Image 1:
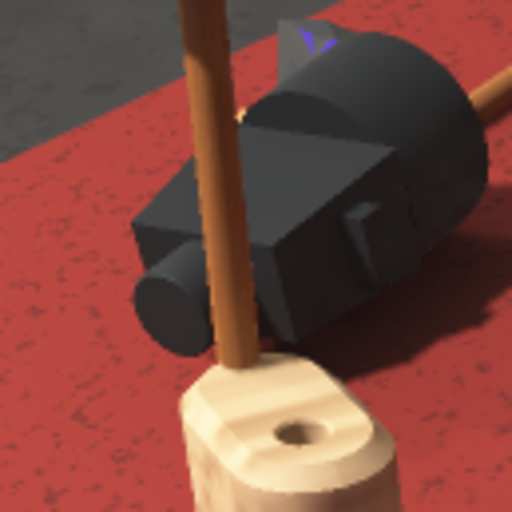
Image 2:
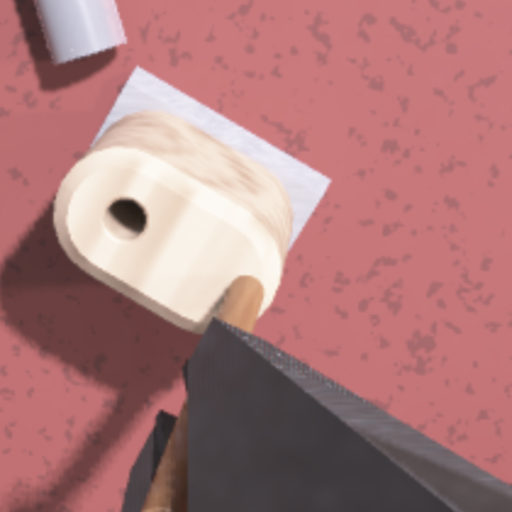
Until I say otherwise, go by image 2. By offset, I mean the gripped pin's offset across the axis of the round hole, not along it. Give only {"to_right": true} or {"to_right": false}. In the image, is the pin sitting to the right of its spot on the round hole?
{"to_right": true}
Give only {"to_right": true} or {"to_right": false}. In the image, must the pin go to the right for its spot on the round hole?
{"to_right": false}
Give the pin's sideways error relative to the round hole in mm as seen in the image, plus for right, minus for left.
+15 mm
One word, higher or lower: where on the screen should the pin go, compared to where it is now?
higher
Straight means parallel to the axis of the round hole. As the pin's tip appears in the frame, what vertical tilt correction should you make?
Tip tilted down
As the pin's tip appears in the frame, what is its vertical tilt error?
Tip tilted up
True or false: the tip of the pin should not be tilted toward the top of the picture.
True
